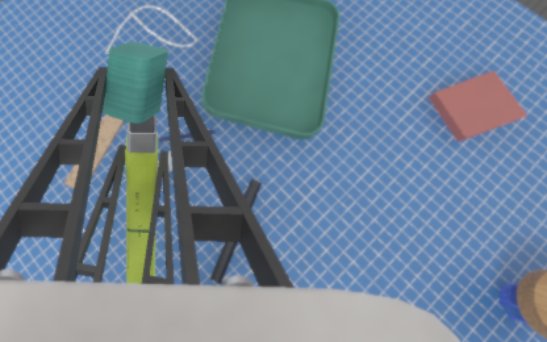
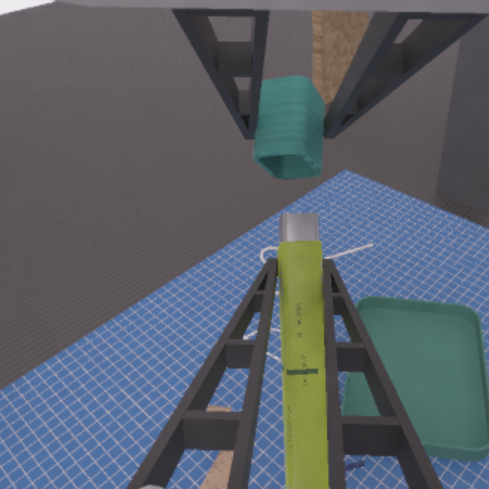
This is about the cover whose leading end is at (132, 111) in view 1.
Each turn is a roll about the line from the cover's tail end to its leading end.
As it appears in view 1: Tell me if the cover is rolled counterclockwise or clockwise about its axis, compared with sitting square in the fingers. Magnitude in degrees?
27° clockwise
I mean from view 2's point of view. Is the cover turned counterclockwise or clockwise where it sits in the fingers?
Counterclockwise
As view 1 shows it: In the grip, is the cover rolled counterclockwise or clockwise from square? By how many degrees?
27° clockwise
